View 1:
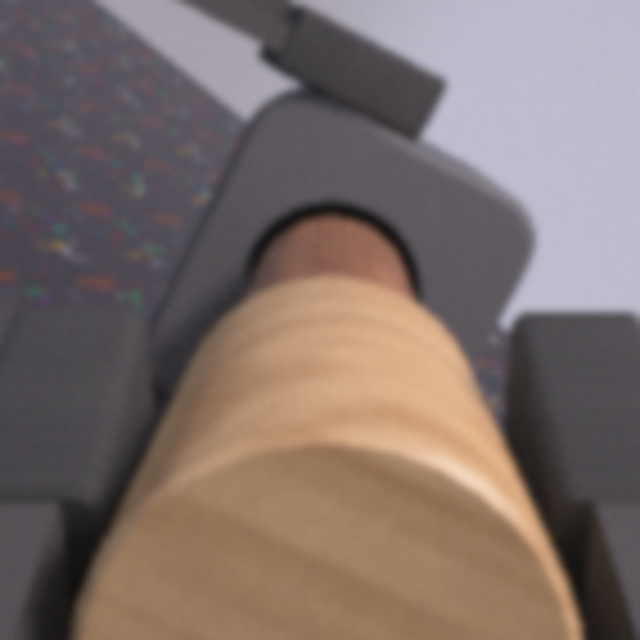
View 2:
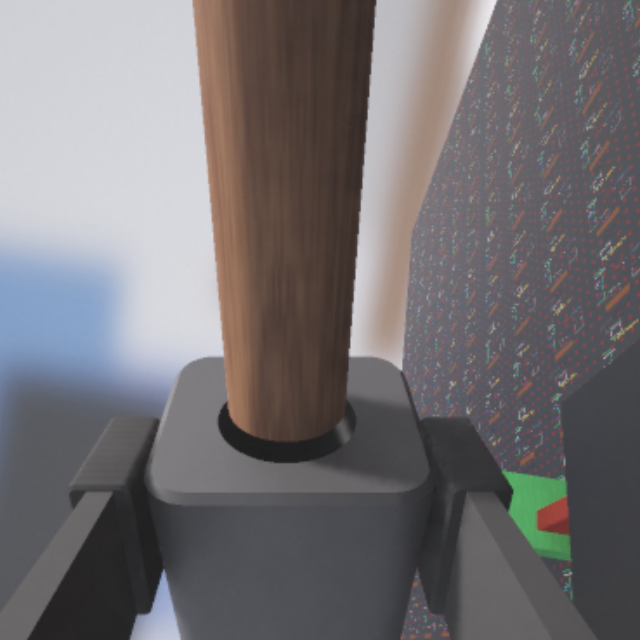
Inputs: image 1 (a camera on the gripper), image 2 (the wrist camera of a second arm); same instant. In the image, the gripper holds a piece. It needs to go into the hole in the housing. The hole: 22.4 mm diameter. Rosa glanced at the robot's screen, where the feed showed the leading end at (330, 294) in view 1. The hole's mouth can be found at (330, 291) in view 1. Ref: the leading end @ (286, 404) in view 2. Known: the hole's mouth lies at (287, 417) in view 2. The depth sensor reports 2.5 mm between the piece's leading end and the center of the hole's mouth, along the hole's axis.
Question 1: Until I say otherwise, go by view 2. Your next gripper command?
It's lined up and straight, so push it straight in.
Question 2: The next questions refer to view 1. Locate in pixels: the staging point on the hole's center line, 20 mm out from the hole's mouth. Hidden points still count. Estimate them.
(330, 320)
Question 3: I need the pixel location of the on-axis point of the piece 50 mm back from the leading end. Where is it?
(329, 389)
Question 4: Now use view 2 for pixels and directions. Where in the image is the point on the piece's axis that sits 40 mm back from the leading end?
(285, 119)
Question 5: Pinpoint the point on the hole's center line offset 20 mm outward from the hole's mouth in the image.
(286, 302)
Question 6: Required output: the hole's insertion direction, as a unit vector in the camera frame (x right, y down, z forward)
[0.00, 0.80, 0.60]
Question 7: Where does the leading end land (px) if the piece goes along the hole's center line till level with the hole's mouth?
(287, 417)
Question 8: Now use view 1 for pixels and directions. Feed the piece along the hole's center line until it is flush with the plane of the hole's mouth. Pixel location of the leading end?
(330, 291)
